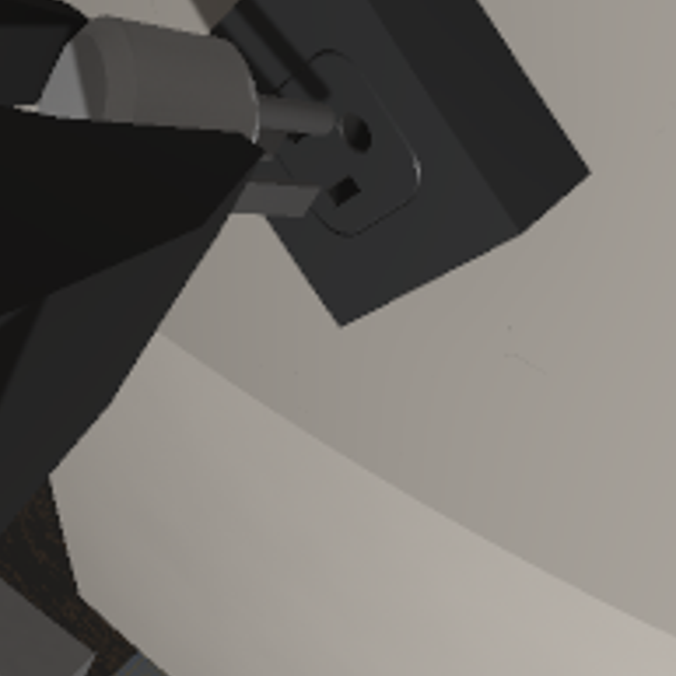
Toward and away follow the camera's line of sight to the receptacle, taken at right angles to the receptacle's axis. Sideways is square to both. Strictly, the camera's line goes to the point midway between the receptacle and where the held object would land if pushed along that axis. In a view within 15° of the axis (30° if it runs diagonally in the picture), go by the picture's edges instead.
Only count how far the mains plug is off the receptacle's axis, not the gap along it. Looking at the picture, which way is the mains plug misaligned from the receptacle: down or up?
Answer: Up

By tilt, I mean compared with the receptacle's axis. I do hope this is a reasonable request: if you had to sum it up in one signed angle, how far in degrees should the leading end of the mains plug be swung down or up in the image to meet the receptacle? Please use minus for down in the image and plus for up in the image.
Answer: +27°

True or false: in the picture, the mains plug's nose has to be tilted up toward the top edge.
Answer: True

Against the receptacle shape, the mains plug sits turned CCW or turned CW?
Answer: CCW
